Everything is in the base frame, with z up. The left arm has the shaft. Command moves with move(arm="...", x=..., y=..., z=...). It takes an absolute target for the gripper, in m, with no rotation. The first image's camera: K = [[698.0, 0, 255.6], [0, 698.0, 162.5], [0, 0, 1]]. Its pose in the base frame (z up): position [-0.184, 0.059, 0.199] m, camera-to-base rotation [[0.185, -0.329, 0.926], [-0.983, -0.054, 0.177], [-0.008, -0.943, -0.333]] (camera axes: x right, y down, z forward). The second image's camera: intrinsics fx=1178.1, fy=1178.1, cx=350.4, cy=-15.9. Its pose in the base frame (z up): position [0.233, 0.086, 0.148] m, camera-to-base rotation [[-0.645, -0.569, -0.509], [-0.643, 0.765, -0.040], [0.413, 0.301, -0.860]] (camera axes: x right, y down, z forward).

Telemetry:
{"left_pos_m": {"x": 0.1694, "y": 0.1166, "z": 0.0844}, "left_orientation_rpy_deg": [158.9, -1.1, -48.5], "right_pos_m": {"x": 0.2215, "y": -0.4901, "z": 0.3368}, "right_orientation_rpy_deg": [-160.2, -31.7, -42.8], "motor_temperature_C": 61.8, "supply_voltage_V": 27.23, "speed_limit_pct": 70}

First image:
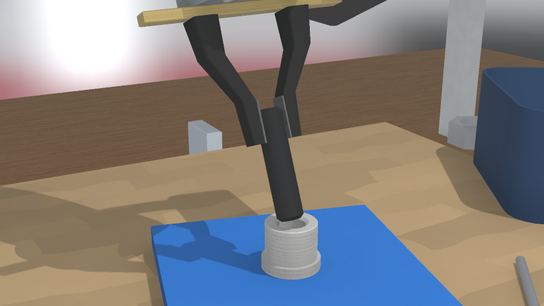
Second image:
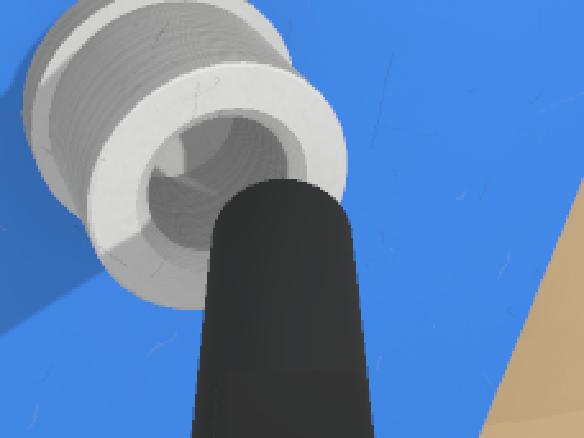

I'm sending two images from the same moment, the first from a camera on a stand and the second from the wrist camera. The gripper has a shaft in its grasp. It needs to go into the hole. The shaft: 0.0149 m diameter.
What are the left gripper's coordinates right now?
{"x": 0.1694, "y": 0.1166, "z": 0.0844}
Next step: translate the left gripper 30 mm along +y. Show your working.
Now at {"x": 0.1694, "y": 0.1166, "z": 0.0844}
Move by {"x": 0.0000, "y": 0.0300, "z": 0.0000}
x: 0.1694 + 0.0000 = 0.1694
y: 0.1166 + 0.0300 = 0.1466
z: 0.0844 + 0.0000 = 0.0844
So: move(arm="left", x=0.1694, y=0.1466, z=0.0844)
